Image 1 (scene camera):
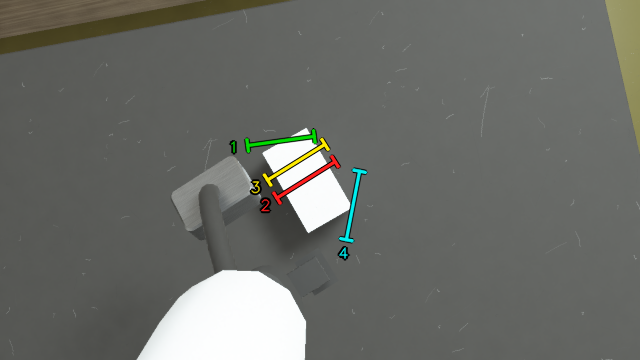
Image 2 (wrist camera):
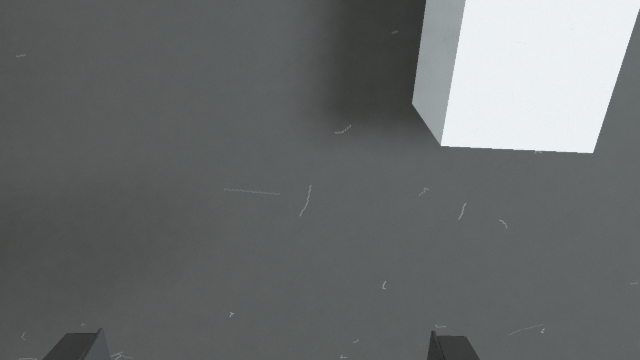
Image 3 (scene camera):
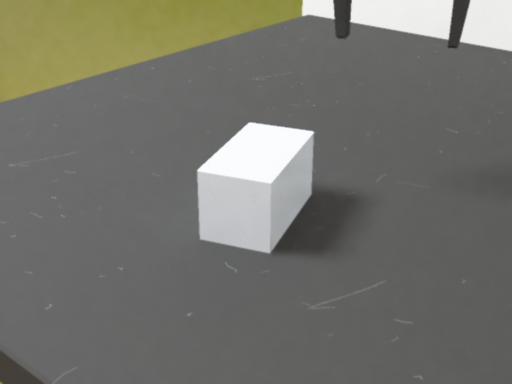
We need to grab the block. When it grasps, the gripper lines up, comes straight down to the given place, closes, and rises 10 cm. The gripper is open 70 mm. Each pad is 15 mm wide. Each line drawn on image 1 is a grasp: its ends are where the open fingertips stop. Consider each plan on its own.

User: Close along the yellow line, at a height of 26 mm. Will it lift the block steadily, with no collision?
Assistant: Yes.

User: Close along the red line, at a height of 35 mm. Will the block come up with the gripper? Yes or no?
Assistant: Yes
